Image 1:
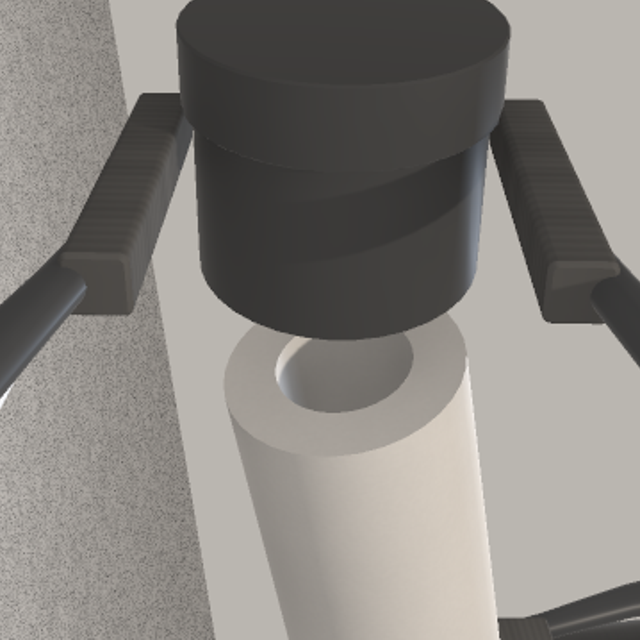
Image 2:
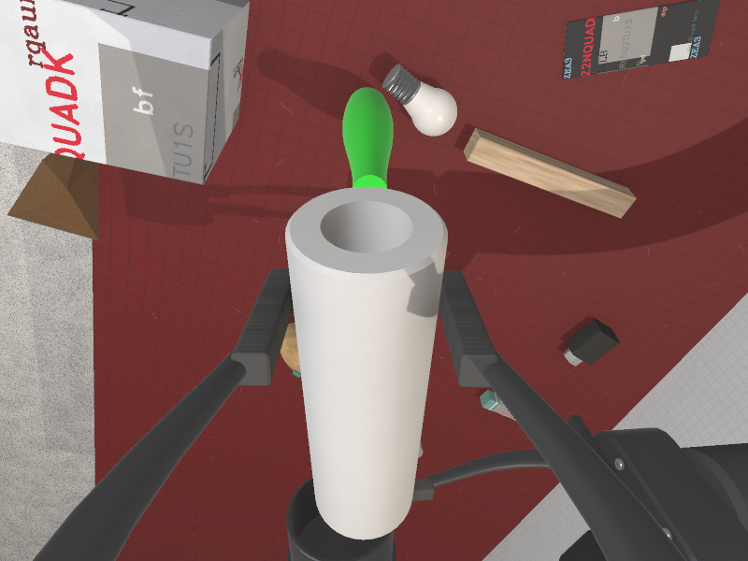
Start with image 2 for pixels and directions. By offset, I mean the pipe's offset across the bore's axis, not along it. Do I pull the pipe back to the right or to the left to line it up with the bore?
left

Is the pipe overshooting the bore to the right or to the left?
right

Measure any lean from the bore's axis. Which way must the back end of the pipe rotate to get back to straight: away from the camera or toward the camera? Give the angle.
Away from the camera, 10°
